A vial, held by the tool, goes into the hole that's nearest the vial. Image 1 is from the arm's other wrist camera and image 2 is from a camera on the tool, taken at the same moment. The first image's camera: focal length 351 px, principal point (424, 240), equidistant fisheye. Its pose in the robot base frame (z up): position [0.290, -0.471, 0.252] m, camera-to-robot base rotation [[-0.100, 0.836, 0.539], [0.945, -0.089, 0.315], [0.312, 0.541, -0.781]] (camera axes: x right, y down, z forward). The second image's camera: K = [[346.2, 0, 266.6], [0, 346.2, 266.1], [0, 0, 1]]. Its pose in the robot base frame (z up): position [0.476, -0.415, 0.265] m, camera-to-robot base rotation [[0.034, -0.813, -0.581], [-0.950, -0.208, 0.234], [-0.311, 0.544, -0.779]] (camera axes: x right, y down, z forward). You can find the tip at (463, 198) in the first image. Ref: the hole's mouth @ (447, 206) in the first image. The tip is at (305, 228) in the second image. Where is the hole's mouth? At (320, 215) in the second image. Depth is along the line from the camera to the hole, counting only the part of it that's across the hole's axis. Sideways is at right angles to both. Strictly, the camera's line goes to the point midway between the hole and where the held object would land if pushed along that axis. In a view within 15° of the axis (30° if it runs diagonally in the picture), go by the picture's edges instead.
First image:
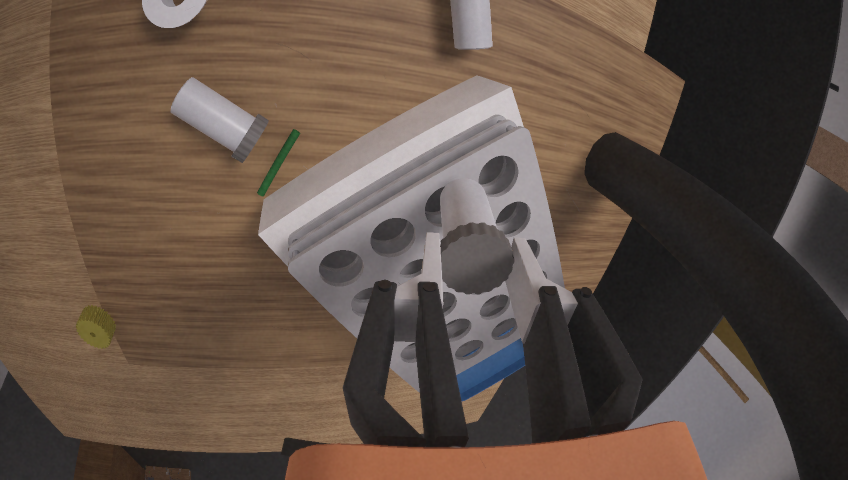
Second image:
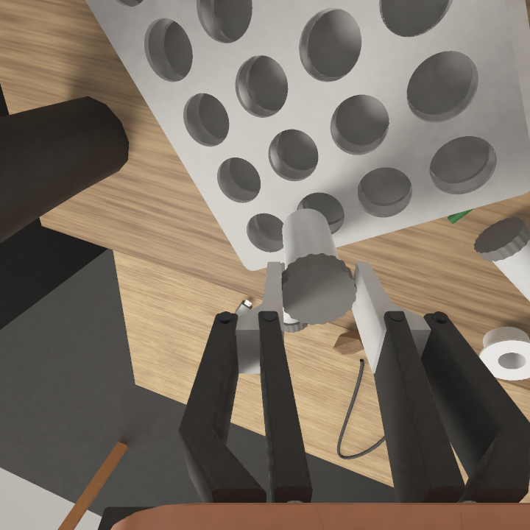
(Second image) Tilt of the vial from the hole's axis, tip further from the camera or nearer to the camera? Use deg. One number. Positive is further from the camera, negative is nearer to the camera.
6.6
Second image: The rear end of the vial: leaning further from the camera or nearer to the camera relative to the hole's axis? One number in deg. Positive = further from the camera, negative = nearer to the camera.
-6.6
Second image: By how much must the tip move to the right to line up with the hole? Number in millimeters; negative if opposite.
4
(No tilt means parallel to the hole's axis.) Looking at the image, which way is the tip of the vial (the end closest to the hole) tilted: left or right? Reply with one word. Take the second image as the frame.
left
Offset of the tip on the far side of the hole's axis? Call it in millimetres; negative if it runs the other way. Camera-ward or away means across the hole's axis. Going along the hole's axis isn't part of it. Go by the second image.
9
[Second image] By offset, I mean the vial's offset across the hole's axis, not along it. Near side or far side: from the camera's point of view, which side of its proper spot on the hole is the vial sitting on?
Far side
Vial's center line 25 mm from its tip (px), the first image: (467, 221)
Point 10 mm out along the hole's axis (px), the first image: (453, 215)
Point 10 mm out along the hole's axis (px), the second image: (316, 222)
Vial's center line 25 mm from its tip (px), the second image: (309, 251)
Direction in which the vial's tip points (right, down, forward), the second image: [0.00, -0.56, 0.83]
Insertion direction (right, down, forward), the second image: [0.31, -0.54, 0.78]
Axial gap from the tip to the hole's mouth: 5 mm
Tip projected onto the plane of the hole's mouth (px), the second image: (307, 224)
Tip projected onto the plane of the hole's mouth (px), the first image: (459, 194)
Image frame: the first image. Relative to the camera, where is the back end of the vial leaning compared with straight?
Toward the camera
